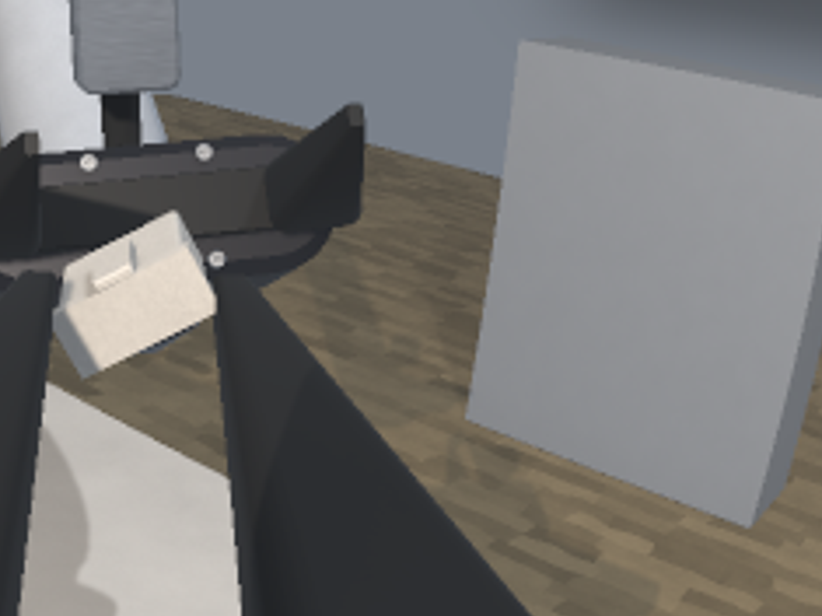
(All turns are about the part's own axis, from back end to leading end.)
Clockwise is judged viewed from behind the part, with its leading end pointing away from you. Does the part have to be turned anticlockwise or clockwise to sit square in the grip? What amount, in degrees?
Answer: Clockwise, 29°
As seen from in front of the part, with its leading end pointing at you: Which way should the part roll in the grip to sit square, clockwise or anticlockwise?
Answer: Anticlockwise
